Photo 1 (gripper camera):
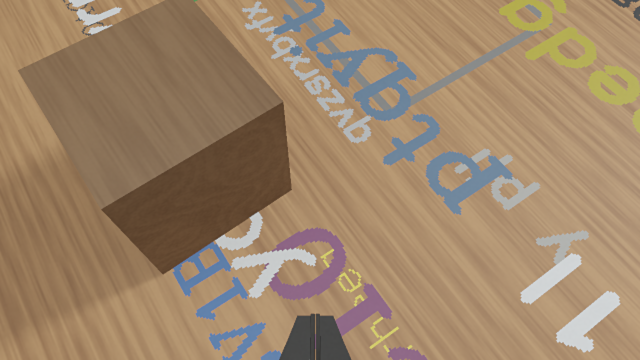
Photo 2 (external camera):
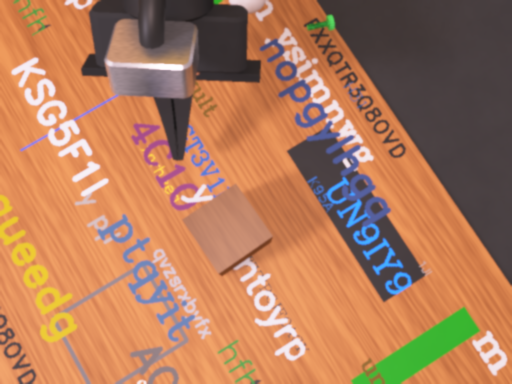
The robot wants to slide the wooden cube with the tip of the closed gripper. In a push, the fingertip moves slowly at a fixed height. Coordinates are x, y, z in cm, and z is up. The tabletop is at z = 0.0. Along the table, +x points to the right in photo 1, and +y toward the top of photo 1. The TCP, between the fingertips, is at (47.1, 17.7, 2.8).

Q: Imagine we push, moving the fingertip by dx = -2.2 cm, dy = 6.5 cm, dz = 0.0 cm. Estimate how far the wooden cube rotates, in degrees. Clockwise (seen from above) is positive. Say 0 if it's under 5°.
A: -37

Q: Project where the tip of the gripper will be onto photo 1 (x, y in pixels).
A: (239, 94)

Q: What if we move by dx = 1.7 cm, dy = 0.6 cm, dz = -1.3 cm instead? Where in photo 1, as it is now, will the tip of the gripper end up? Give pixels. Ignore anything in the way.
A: (385, 316)
